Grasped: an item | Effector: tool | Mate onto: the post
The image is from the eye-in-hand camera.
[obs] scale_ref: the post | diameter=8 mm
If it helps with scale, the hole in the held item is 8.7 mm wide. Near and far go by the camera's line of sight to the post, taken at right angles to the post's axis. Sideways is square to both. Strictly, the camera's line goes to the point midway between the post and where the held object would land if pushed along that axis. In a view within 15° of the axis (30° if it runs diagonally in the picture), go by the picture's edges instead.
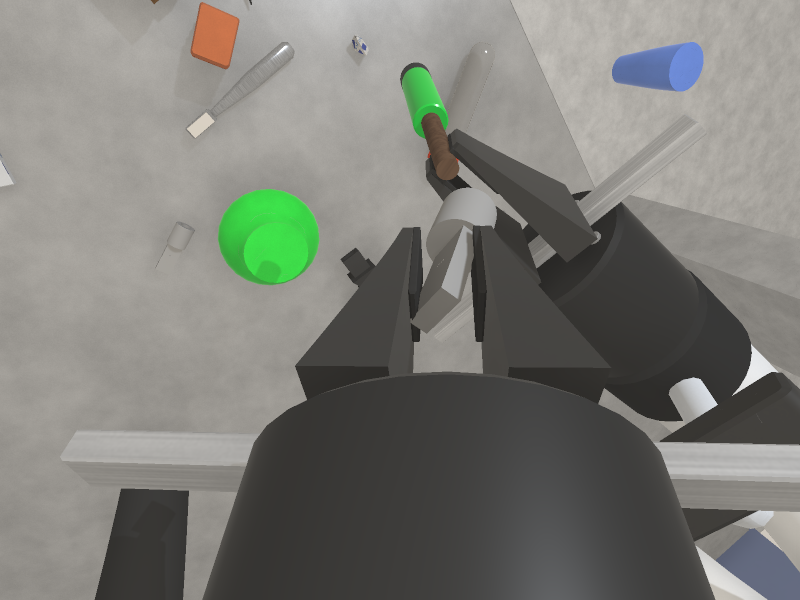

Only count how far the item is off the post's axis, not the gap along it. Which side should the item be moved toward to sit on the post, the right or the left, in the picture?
left
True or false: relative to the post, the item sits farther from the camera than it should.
False
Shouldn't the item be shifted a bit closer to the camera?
No
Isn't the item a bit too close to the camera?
Yes
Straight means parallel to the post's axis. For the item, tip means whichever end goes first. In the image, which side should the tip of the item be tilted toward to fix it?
Left
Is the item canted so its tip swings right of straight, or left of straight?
Right
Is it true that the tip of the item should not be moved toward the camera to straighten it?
No
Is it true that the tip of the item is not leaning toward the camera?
Yes
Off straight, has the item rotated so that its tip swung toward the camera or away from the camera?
Away from the camera
